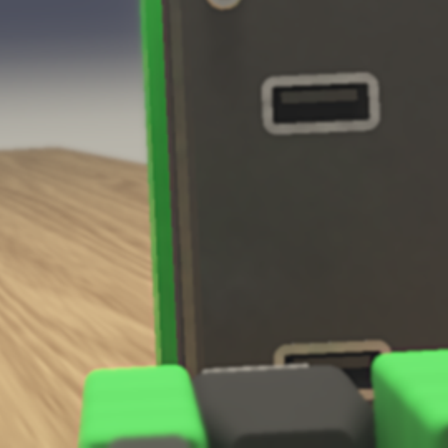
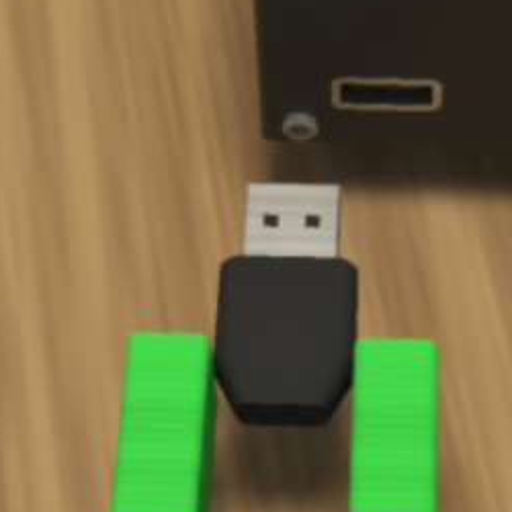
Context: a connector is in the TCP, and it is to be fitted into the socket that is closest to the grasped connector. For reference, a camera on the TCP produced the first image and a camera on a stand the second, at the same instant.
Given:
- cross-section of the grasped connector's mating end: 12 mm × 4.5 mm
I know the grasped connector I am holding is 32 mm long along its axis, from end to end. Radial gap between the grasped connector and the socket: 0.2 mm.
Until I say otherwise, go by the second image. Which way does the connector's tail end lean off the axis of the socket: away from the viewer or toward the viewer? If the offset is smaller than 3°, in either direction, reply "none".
none
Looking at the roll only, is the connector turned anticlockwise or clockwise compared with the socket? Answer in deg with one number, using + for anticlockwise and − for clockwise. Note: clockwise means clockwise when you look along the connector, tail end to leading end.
0
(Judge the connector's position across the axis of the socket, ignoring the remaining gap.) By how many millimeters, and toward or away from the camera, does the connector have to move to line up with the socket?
2.1 mm away from the camera.
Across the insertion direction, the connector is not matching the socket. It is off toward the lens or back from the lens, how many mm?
Toward the lens, 2.1 mm.
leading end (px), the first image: (256, 386)
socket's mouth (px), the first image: (333, 371)
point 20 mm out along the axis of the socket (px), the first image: (362, 409)
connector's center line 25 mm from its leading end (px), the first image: (284, 444)
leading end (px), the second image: (294, 192)
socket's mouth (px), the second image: (386, 94)
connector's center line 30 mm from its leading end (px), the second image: (282, 403)
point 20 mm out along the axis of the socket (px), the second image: (382, 222)
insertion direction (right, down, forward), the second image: [0.04, -0.80, 0.60]
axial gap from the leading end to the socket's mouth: 17.3 mm
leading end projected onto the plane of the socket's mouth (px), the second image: (300, 81)
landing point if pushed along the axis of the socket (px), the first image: (241, 356)
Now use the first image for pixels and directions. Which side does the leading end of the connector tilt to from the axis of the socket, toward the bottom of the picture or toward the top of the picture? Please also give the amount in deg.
0°
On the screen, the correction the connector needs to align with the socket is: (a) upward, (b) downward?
(b) downward
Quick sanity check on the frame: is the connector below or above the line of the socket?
Above
